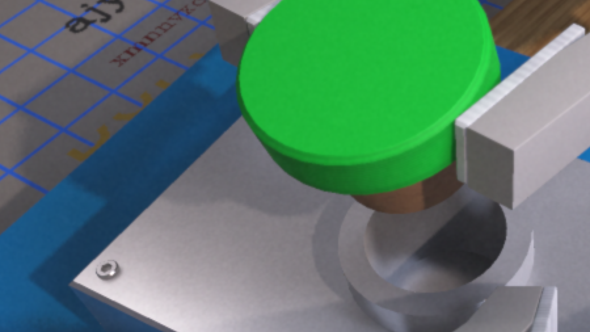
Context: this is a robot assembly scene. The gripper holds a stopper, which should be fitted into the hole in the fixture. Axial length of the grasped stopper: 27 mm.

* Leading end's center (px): [409, 151]
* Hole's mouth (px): [436, 232]
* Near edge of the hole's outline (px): [449, 290]
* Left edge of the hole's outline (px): [364, 248]
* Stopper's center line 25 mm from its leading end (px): [365, 58]
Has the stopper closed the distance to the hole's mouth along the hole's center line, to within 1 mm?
No
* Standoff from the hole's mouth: 25.0 mm
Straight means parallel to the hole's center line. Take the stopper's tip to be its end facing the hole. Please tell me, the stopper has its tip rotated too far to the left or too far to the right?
Too far to the right.
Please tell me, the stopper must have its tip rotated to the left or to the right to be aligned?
To the left.
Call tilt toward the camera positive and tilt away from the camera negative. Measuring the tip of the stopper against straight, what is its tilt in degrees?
-6.6°
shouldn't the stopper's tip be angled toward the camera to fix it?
yes
